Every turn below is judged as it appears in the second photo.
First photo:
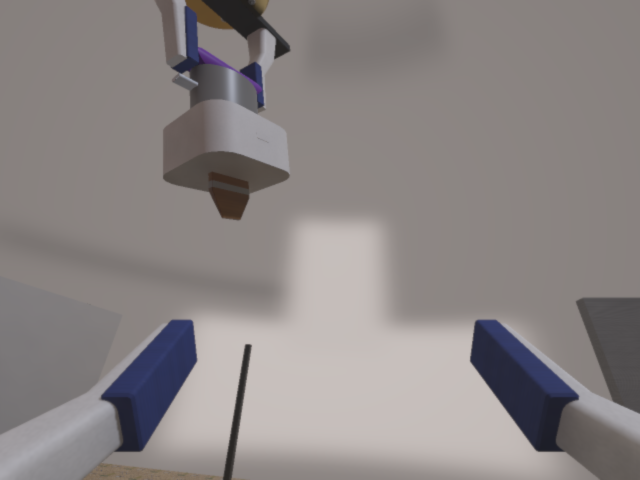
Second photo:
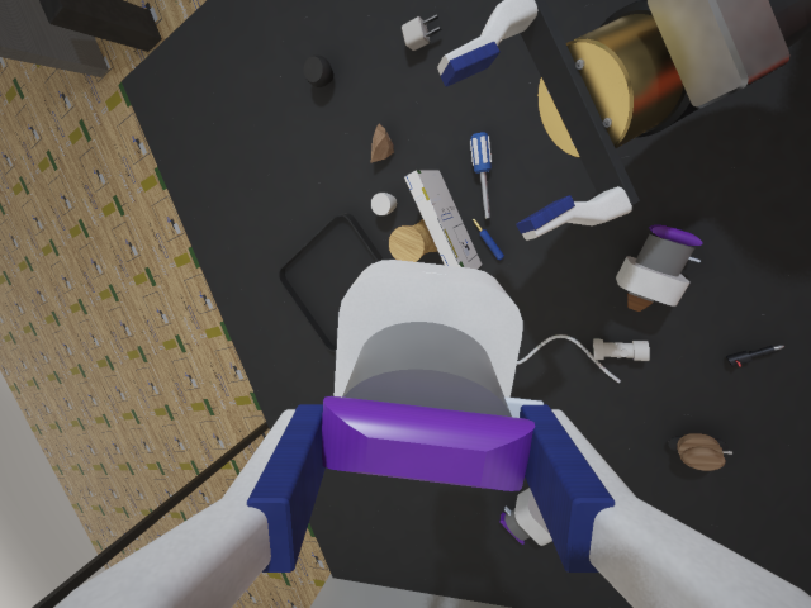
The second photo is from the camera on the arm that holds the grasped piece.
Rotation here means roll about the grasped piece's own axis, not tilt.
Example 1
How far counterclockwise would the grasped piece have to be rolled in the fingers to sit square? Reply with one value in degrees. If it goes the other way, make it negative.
5.9
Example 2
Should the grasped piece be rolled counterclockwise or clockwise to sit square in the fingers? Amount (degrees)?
5.9° counterclockwise
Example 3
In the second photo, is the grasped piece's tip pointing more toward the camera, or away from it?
Away
